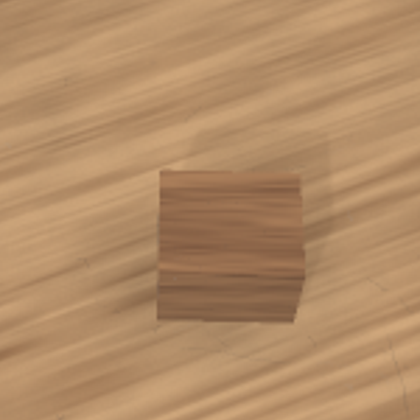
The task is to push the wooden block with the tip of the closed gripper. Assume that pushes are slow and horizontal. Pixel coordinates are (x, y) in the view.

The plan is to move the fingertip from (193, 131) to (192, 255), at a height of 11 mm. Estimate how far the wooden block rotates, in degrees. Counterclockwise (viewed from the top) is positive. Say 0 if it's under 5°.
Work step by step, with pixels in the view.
In the view, it goes mostly down.
The center of mass is at (227, 247). Projected to the push's height, it's at (226, 259).
The push's line passes left of the center of mass.
Pushing down, left of the center of mass, turns it counterclockwise.
Answer: 35
